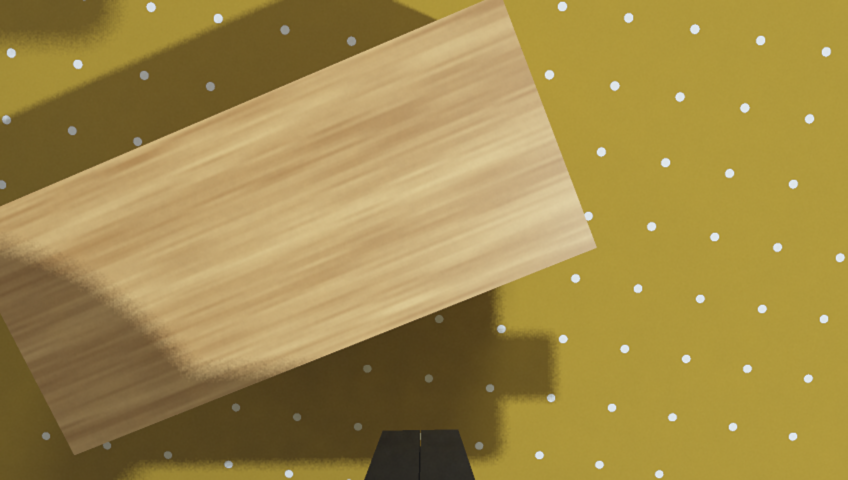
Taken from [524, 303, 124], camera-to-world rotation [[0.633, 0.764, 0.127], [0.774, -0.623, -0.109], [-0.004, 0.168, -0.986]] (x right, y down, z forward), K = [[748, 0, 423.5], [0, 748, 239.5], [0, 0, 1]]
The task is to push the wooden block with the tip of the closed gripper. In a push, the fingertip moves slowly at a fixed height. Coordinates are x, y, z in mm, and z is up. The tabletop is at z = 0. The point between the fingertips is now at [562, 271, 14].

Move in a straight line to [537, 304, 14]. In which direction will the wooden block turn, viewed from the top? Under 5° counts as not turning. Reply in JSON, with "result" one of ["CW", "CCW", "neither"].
{"result": "CCW"}
